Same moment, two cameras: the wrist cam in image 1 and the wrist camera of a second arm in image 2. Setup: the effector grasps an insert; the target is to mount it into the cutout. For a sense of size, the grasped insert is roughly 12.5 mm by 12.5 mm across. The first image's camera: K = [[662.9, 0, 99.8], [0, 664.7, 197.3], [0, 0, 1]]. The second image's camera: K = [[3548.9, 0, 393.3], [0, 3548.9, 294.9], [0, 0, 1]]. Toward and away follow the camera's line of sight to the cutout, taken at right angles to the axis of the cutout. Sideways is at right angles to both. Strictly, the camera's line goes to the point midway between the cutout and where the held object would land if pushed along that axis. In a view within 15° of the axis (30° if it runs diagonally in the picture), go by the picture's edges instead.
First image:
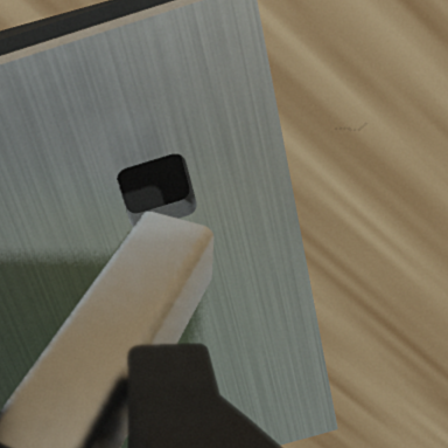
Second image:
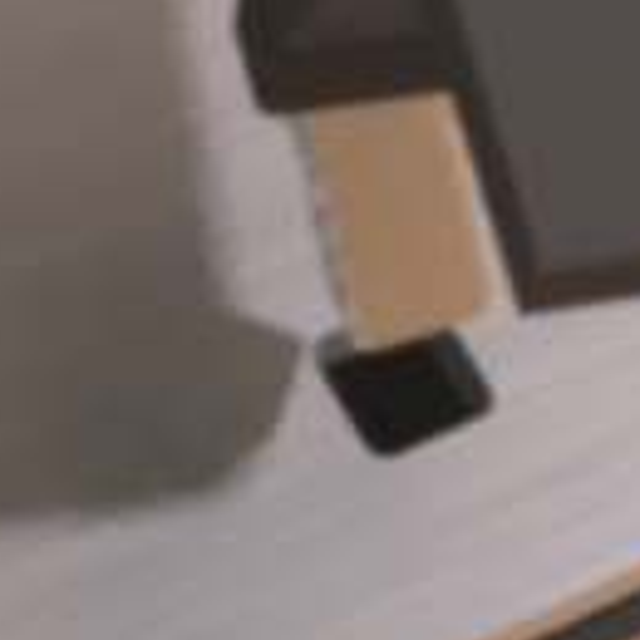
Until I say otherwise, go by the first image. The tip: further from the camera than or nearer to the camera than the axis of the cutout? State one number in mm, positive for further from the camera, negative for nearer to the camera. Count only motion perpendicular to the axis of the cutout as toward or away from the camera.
2.6

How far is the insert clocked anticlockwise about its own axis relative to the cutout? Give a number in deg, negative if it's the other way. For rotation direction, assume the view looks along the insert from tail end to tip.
-15

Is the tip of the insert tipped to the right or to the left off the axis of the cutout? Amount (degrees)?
right, 35°

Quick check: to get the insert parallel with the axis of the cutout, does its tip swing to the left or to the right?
left

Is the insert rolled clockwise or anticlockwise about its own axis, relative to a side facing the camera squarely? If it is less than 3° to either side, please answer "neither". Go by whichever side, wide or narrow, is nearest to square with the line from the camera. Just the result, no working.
anticlockwise

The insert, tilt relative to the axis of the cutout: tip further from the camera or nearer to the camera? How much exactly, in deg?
nearer, 1°
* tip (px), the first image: (177, 247)
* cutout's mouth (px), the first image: (157, 192)
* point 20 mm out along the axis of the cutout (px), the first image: (176, 243)
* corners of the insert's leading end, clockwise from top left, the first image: (141, 209), (214, 228), (211, 285), (143, 265)
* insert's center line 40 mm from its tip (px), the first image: (54, 443)
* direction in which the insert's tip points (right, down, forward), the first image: [0.46, -0.56, 0.69]
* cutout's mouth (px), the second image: (403, 376)
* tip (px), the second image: (410, 296)
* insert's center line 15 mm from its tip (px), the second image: (374, 146)
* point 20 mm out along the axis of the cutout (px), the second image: (441, 268)
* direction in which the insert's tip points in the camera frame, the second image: [0.20, 0.82, 0.54]
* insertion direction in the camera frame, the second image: [-0.16, 0.47, 0.87]
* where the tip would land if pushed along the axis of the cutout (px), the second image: (378, 387)
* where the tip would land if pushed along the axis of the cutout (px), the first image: (161, 204)

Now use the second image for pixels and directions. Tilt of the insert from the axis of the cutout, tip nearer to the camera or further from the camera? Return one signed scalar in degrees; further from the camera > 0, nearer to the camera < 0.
-23
